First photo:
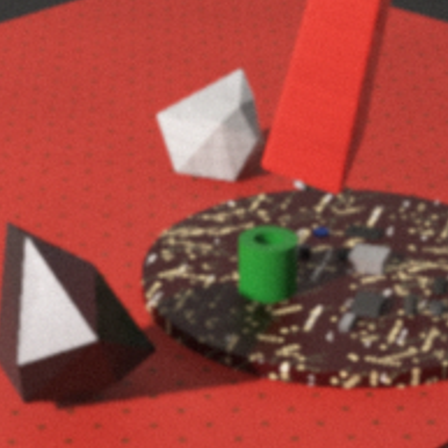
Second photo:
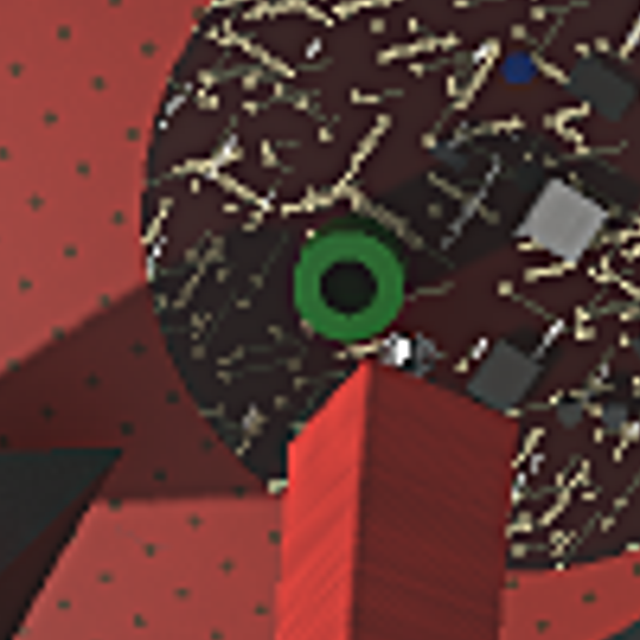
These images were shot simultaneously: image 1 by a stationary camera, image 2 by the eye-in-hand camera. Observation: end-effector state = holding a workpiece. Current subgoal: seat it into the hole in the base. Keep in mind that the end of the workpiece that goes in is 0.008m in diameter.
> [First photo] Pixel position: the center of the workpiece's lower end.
[306, 179]
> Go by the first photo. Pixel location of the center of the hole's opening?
[268, 238]
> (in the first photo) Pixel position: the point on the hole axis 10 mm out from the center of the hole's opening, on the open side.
[269, 207]
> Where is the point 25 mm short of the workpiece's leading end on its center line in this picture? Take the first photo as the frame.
[318, 128]
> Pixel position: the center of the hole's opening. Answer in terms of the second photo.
[348, 287]
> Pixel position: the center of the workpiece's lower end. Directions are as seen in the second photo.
[408, 350]
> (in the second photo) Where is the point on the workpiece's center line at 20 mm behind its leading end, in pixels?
[399, 465]
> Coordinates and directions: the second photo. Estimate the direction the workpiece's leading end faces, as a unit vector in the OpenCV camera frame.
[0.02, -0.79, 0.62]
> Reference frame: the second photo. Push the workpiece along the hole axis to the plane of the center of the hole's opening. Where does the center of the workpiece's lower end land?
[410, 318]
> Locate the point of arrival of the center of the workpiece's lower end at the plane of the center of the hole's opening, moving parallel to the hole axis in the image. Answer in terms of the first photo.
[304, 242]
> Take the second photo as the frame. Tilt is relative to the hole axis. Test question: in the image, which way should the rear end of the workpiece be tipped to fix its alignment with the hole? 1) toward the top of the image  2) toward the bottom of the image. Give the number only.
1
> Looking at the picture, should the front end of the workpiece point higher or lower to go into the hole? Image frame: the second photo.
lower
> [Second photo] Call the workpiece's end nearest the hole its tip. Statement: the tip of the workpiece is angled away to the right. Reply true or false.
true
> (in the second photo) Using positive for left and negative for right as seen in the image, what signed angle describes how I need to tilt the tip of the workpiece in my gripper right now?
4°
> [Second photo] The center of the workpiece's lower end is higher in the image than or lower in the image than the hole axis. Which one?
Lower
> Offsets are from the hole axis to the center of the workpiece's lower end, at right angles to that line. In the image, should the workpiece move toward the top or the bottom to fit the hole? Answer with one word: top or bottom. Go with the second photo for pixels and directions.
top
